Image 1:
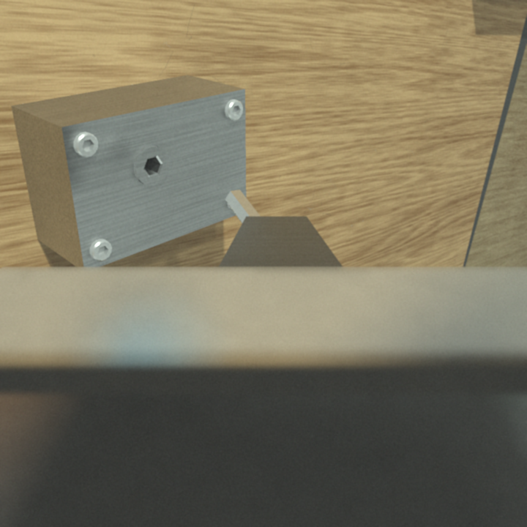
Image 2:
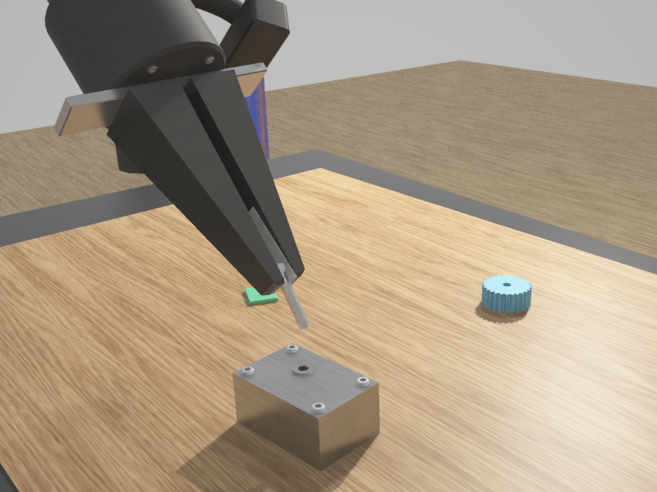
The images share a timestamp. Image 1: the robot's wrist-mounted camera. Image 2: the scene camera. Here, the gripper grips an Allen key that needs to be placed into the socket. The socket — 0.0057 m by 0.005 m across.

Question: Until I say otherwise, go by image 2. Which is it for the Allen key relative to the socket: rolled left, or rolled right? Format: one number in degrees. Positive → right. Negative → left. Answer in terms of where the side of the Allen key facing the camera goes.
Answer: 0
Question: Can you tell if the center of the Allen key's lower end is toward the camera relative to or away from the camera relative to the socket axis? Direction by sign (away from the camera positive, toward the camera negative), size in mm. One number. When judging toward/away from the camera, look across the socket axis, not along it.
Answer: -7.6
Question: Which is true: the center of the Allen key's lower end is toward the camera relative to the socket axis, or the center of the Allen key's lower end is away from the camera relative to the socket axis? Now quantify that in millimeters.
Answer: Toward, 7.6 mm
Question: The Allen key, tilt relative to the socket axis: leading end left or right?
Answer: Right
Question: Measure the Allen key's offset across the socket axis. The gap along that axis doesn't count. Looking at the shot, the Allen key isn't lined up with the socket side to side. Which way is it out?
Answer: Right
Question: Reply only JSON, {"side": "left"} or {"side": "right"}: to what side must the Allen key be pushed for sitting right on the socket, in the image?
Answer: {"side": "left"}
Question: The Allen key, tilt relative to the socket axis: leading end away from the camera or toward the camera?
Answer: Toward
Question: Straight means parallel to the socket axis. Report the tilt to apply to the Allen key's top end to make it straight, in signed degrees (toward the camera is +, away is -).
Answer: +7°
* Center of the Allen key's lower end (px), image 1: [234, 197]
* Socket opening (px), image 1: [153, 166]
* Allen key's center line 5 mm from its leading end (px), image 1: [241, 206]
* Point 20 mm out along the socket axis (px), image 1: [196, 184]
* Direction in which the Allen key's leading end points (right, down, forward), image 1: [-0.42, -0.59, 0.68]
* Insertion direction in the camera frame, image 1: [-0.70, -0.35, 0.63]
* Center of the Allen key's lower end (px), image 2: [305, 327]
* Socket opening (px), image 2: [302, 367]
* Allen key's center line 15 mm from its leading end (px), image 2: [292, 300]
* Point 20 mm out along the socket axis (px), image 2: [300, 332]
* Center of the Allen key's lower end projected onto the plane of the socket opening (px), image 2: [307, 375]
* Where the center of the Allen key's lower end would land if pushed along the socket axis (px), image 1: [174, 172]
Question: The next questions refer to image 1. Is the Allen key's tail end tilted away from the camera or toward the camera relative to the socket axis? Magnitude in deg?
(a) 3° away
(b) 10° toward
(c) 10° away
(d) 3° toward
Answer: b
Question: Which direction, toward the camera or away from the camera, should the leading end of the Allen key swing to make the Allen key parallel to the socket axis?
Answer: Toward
